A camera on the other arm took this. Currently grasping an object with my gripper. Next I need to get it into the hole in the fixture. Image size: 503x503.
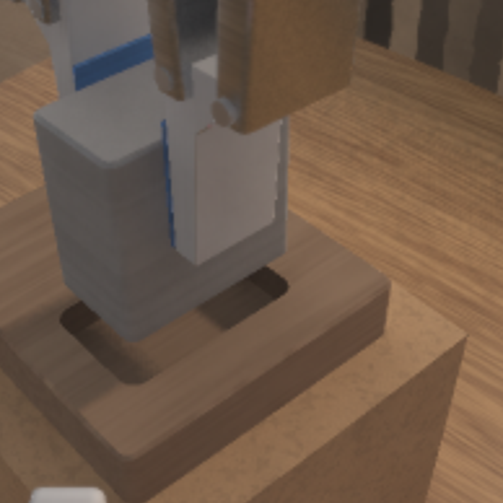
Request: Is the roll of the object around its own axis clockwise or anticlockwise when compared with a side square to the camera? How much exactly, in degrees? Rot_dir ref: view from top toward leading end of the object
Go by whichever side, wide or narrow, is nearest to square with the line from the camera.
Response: Anticlockwise, 35 degrees

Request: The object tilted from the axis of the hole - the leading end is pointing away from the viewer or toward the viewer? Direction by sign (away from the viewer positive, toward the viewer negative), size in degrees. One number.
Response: 0

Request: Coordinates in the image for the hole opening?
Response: (174, 301)

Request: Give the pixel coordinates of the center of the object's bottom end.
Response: (176, 267)

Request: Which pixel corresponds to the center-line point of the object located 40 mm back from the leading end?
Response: (164, 122)

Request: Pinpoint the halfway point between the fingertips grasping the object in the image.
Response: (168, 193)

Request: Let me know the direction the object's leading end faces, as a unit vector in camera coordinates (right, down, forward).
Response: [0.02, 0.66, 0.75]

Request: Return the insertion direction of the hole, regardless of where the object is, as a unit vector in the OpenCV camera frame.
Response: [0.02, 0.66, 0.75]

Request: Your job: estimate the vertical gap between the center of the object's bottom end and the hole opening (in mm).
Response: 10.1 mm

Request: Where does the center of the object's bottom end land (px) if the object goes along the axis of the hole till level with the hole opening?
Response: (178, 298)
